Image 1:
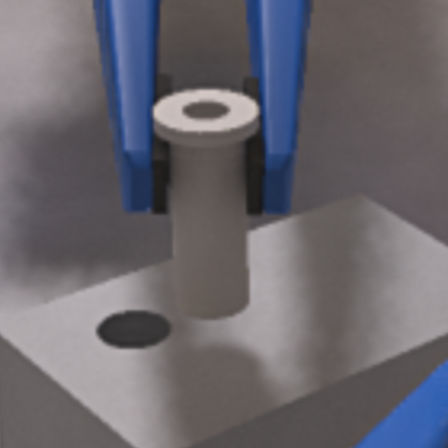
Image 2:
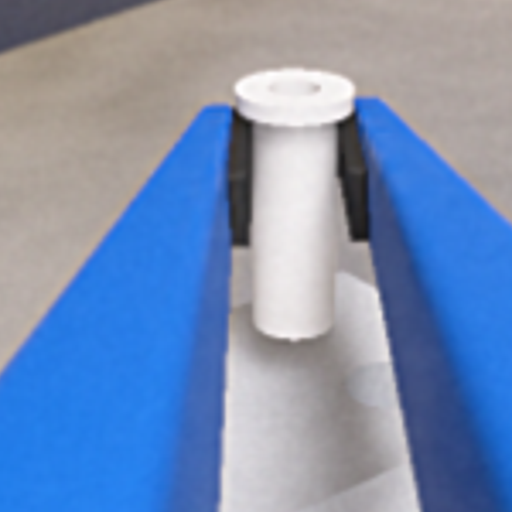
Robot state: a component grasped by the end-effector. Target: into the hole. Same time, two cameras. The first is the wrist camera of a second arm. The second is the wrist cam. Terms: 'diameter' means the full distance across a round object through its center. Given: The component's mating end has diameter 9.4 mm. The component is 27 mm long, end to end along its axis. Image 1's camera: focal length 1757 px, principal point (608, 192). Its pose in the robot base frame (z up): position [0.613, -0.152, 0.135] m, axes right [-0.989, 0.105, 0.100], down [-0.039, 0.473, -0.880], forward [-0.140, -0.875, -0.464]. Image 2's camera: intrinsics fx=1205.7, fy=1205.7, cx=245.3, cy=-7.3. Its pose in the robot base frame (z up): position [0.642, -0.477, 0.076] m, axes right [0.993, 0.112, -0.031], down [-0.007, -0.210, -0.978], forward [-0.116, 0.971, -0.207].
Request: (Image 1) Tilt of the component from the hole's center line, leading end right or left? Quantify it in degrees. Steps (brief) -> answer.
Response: Leading end at (212, 301)
20 mm back along its center line: (207, 163)
If it were straight, that would be at (212, 165)
The difference has a component of 4.3 px left
At about 8.17 px/mm, that's 4.3 / 8.17 = 0.5 mm
Its rear end leans asin(0.5 / 20) = 1° that way, so its leading end points right
Final answer: 1° right
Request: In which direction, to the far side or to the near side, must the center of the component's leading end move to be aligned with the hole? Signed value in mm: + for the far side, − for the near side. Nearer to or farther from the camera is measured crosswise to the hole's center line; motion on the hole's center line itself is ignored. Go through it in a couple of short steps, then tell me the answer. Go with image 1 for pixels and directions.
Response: Image 1: leading end at (212, 301), hole at (133, 329)
Image 2: leading end at (293, 317), hole at (387, 384)
Let g be the gap along the axis, d the offset away from image 1's camera, and s the offset to the right in image 1
s ≈ 10.2 mm
In image 1 it looks 3.2 mm out along the axis: 0.84 g + 0.54 d - 0.01 s = 3.2
In image 2 it looks 6.9 mm out along the axis: 0.87 g - 0.5 d - 0.06 s = 6.9
Solving: g = 6.4 mm, d = -3.9 mm
Final answer: 3.9
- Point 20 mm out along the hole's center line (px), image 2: (386, 215)
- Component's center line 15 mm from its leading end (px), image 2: (294, 194)
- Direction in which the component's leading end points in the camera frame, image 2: [0.00, 0.97, 0.24]
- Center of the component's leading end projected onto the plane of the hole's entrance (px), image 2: (294, 369)
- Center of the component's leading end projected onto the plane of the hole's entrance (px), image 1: (213, 342)
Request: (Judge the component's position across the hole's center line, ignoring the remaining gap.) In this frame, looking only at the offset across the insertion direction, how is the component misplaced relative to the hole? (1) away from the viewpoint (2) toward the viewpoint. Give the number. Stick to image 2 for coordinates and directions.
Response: 1
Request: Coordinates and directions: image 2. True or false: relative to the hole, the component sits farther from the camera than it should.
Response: True
